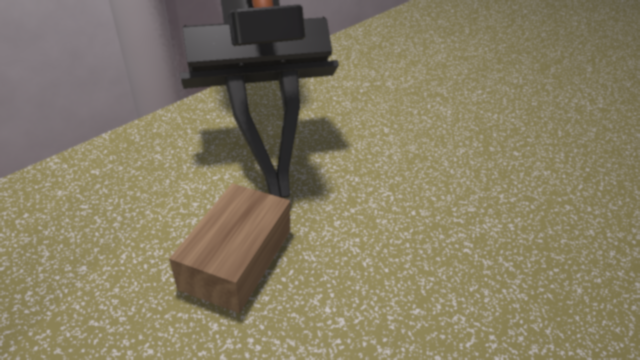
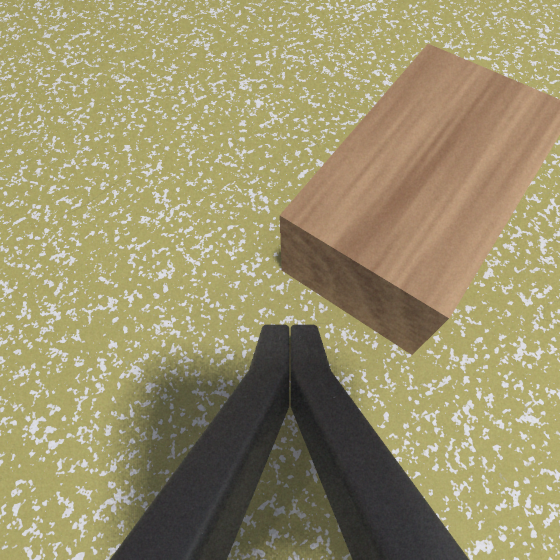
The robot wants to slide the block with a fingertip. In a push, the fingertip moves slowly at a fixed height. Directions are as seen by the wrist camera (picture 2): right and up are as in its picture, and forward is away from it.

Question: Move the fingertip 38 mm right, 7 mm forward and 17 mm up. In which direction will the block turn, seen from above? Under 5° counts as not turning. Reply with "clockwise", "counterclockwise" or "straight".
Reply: counterclockwise

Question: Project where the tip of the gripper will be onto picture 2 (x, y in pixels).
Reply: (416, 284)

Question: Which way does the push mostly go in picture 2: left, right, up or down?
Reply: right

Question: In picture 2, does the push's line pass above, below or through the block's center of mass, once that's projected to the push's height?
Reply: Below it
